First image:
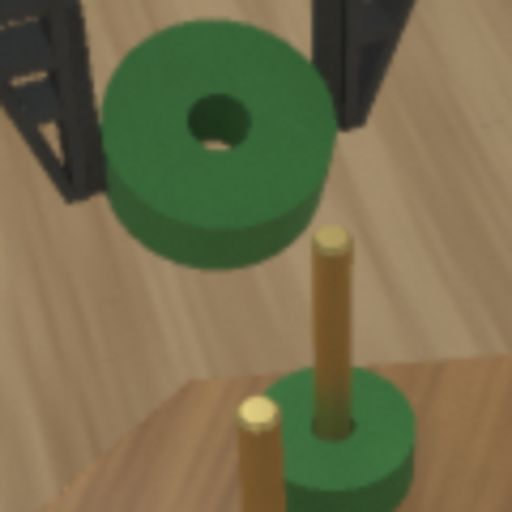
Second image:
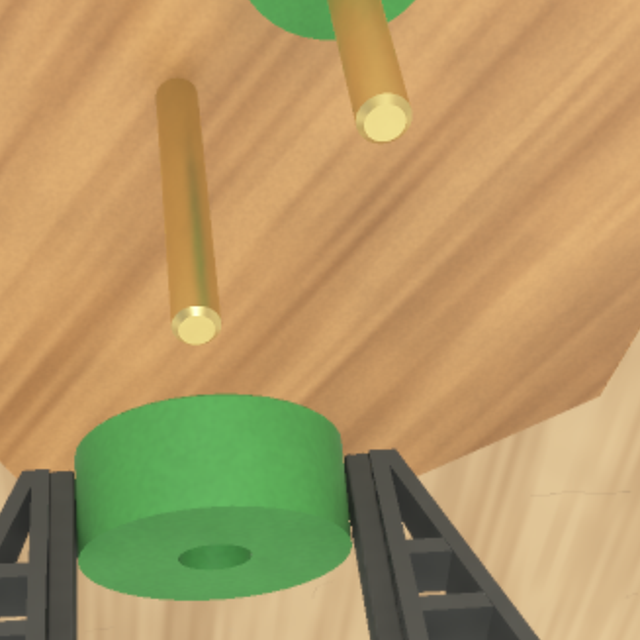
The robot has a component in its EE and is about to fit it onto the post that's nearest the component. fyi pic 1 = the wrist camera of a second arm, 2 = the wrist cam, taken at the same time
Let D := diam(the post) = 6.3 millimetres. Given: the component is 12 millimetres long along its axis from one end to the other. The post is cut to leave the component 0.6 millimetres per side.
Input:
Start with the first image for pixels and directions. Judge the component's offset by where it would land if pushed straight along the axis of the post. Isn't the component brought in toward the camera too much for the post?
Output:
No
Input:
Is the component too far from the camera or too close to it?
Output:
Too far from the camera, by 11 mm.
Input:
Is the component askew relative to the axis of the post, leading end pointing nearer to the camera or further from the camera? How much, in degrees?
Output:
Further, 21°
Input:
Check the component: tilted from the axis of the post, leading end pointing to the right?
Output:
No
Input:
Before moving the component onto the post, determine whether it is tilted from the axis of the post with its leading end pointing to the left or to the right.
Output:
Left
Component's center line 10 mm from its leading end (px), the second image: (214, 542)
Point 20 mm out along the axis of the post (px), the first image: (251, 305)
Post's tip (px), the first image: (257, 410)
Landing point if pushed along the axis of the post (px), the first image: (227, 353)
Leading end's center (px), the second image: (208, 452)
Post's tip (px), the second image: (196, 330)
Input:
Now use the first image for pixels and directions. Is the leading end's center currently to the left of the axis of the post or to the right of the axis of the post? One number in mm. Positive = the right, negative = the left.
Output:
-4
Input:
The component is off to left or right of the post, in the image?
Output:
Left
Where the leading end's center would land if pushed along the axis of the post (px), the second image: (191, 255)
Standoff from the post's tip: 33 mm
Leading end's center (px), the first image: (213, 169)
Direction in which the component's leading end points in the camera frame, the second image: [-0.06, -0.94, 0.33]
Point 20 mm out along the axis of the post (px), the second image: (206, 442)
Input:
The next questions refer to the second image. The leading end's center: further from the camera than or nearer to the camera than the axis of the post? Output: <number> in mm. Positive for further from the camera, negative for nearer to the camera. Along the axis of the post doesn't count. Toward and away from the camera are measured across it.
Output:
-11
